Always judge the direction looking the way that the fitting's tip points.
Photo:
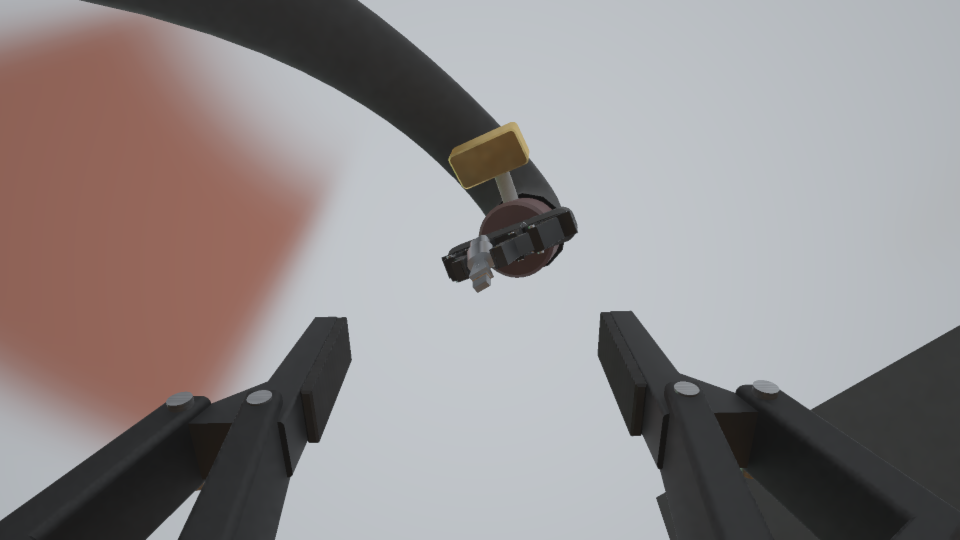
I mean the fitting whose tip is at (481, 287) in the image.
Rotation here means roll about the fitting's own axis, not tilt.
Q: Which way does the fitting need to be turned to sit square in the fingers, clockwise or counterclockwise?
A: Counterclockwise
